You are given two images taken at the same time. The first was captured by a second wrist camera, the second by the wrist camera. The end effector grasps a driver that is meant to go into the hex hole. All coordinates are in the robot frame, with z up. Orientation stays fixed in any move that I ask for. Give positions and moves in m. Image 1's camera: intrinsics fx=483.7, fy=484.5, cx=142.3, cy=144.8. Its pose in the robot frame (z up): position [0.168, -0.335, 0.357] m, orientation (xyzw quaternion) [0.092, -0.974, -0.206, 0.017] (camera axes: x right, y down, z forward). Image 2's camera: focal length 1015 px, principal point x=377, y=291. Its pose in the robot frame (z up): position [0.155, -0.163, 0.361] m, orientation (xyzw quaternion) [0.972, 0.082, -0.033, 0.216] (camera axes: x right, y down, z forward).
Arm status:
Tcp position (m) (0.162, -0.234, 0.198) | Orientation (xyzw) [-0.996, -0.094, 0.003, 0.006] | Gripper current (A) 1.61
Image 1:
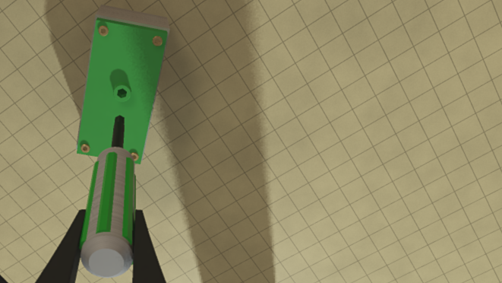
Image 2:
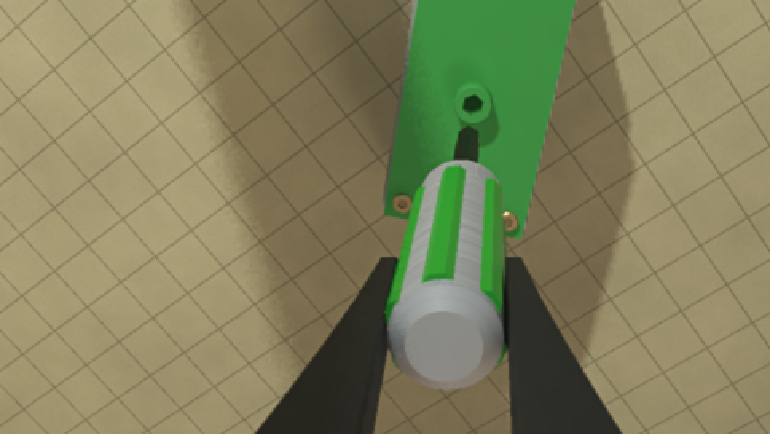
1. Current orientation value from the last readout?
[-0.996, -0.094, 0.003, 0.006]
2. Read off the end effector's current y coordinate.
-0.234 m
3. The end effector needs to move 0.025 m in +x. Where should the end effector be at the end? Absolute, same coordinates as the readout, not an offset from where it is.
(0.187, -0.234, 0.198)
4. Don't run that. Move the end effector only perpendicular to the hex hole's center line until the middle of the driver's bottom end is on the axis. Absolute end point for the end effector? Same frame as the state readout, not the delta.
(0.163, -0.236, 0.198)
